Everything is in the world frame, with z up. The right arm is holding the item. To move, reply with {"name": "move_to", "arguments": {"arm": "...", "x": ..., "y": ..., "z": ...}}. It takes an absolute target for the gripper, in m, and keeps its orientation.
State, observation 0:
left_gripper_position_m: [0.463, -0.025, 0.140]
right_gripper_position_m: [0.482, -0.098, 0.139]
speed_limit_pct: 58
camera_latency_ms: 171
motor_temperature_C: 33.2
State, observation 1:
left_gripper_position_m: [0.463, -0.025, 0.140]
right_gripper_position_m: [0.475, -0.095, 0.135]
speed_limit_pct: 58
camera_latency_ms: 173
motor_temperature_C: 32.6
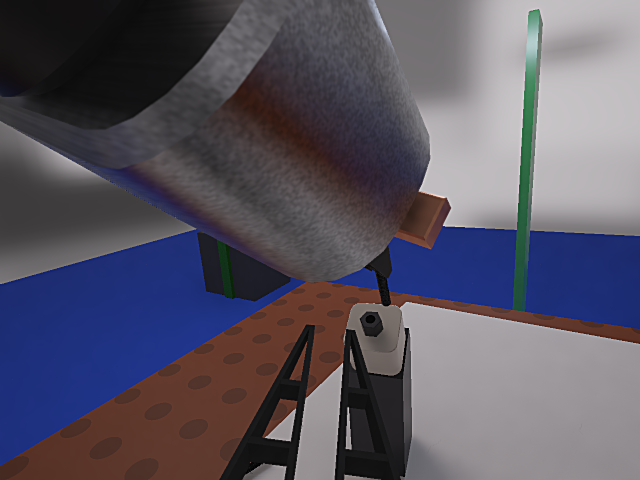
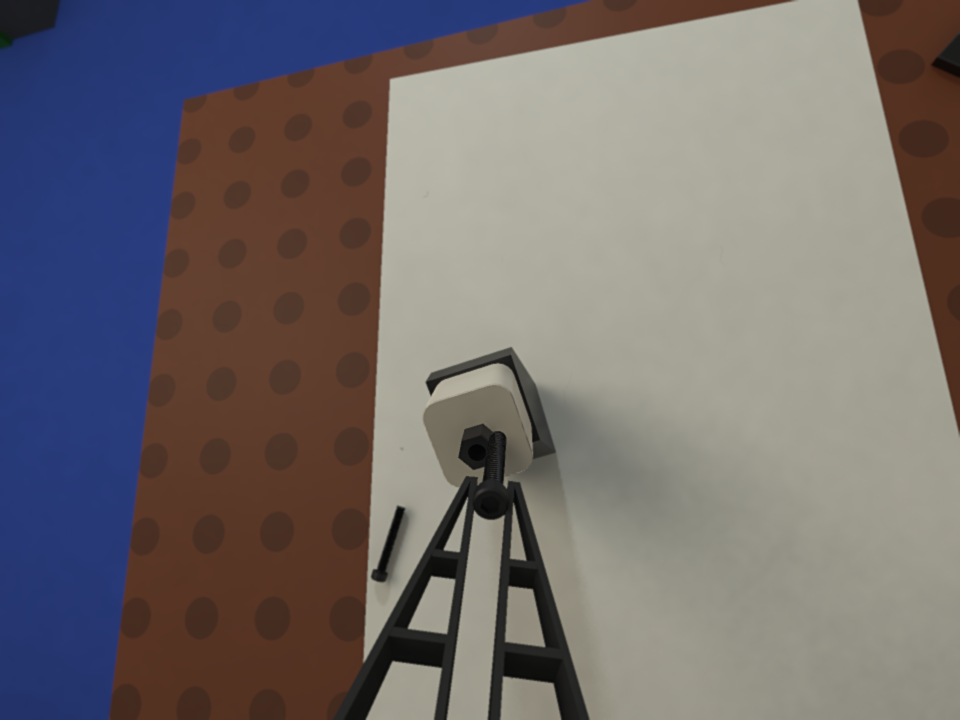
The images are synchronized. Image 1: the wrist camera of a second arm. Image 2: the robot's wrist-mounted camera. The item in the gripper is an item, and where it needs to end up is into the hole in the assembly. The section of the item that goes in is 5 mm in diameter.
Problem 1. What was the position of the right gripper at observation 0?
[0.482, -0.098, 0.139]

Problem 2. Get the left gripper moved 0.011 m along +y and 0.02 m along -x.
{"name": "move_to", "arguments": {"arm": "left", "x": 0.443, "y": -0.014, "z": 0.140}}
